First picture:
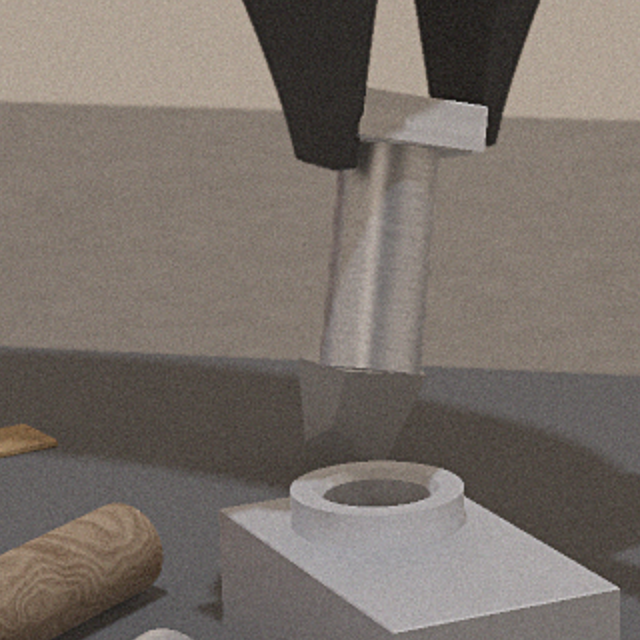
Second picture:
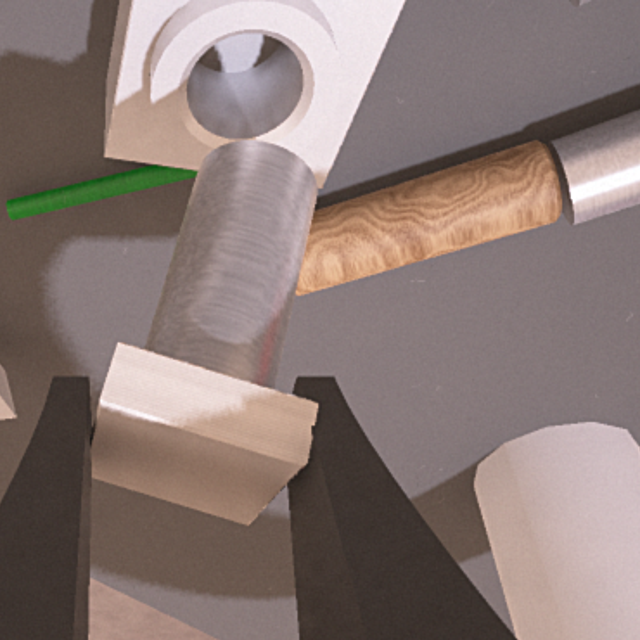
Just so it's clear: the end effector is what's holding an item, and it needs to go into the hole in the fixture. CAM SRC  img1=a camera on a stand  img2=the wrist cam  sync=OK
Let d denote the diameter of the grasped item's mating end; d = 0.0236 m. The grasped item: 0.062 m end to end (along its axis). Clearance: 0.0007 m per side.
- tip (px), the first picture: [369, 369]
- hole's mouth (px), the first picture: [377, 487]
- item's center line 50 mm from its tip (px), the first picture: [389, 153]
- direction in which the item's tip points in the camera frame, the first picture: [-0.09, 1.00, -0.01]
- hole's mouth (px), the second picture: [245, 94]
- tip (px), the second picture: [256, 185]
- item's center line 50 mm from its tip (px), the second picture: [198, 406]
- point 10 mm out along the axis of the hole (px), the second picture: [249, 122]
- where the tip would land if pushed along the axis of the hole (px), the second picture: [244, 102]
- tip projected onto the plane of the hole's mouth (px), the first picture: [372, 485]
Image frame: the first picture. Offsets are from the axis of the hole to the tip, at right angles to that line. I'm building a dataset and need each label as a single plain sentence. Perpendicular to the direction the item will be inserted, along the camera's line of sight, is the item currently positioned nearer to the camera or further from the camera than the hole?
It is positioned further from the camera.
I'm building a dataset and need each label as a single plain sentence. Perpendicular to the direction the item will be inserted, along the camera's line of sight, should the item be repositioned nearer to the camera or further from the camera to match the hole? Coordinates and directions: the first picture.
It should be repositioned nearer to the camera.
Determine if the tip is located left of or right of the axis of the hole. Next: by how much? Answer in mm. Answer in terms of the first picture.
left, 1.1 mm
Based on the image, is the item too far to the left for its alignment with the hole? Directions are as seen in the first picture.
Yes
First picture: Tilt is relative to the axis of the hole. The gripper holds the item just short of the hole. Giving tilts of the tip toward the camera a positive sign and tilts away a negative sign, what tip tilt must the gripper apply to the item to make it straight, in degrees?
-17°
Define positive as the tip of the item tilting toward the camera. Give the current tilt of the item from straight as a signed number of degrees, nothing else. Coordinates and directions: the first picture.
17
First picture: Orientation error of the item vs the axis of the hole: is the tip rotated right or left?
left
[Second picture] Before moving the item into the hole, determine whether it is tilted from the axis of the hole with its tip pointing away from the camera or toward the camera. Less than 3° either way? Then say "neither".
toward
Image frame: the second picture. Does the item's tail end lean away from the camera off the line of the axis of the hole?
yes
